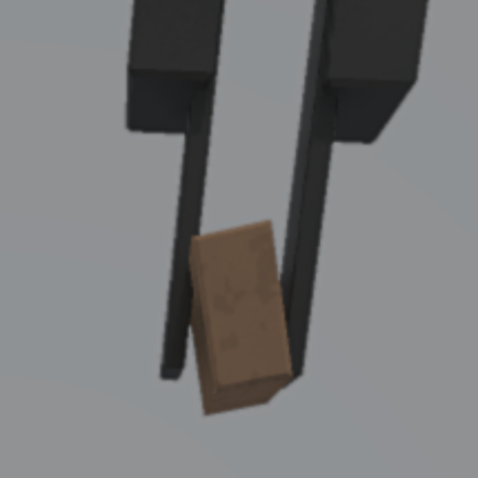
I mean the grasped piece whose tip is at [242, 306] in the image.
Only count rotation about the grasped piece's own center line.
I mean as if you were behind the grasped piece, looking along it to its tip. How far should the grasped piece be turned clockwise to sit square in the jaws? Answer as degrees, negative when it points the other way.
-15
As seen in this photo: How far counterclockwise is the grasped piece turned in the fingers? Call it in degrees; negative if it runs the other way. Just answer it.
15
